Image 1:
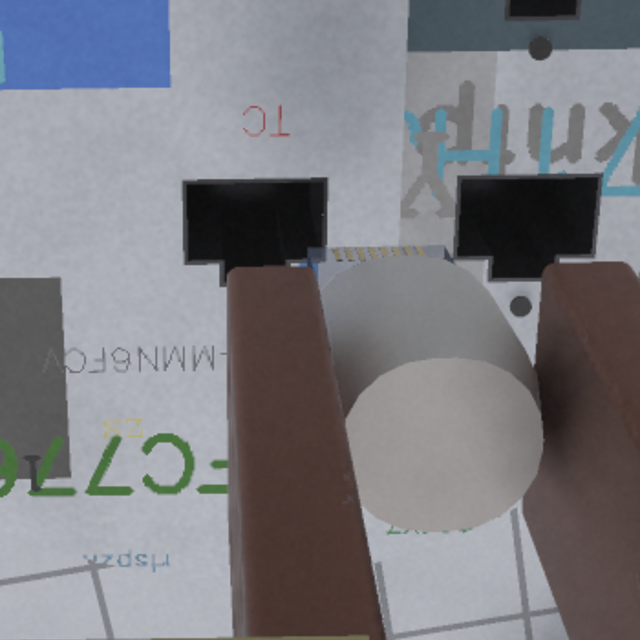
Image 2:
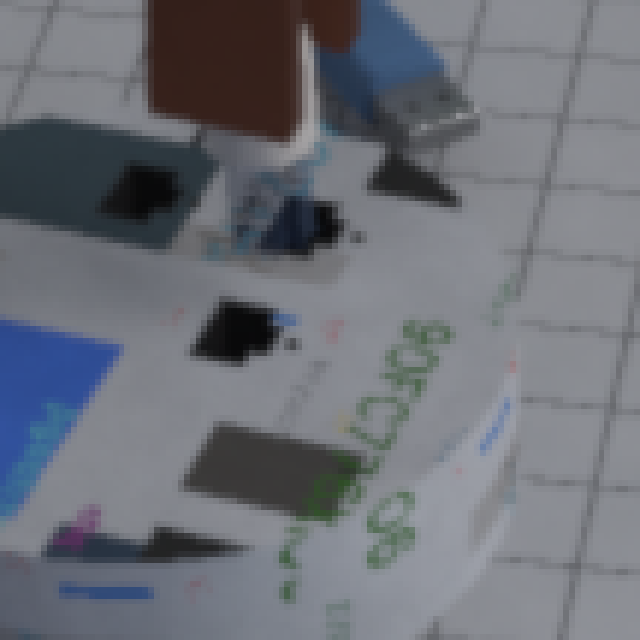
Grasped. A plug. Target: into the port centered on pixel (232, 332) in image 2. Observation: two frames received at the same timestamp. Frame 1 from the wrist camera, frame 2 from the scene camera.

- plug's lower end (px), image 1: (374, 282)
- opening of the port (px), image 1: (255, 221)
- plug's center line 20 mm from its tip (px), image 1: (409, 367)
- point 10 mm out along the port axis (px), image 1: (260, 260)
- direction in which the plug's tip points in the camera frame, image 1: [-0.02, -0.35, 0.94]
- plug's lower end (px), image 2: (271, 232)
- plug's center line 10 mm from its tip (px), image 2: (265, 171)
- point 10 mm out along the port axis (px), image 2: (230, 273)
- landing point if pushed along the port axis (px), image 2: (273, 293)
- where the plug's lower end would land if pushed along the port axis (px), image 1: (361, 241)
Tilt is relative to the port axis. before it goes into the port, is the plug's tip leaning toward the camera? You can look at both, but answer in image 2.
yes
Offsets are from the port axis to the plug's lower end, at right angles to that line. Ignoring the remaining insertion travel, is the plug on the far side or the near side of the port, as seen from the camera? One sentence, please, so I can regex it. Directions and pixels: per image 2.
It is on the far side.
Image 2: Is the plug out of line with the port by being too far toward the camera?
No
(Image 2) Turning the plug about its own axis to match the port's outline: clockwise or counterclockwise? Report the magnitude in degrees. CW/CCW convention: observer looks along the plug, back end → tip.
0°
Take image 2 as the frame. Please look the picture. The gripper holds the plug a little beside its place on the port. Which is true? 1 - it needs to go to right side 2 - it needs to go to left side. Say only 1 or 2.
2
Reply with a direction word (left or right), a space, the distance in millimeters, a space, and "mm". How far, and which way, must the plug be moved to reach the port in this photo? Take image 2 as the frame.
left 5.7 mm
